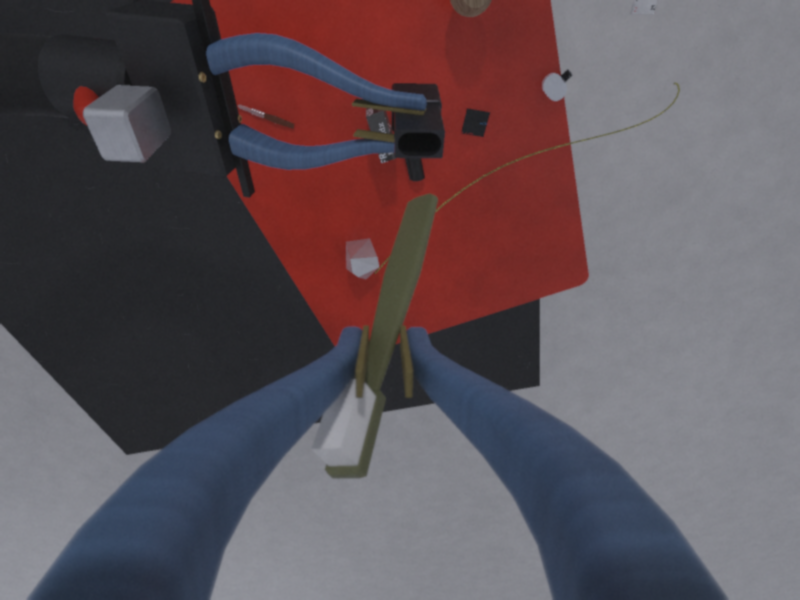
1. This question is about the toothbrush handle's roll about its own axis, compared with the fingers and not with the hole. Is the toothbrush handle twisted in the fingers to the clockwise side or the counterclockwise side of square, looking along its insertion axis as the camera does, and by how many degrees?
the counterclockwise side, 26.4 degrees

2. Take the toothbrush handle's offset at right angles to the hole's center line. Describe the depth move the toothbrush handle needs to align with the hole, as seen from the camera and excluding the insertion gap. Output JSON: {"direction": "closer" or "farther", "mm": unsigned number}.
{"direction": "closer", "mm": 6}

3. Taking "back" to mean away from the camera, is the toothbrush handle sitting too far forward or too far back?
too far back

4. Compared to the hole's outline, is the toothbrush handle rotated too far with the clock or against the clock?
against

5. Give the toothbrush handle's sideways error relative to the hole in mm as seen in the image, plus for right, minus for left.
-1 mm

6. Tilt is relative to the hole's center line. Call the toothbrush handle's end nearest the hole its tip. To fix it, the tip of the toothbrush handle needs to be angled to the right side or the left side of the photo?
It needs to be angled to the left side.
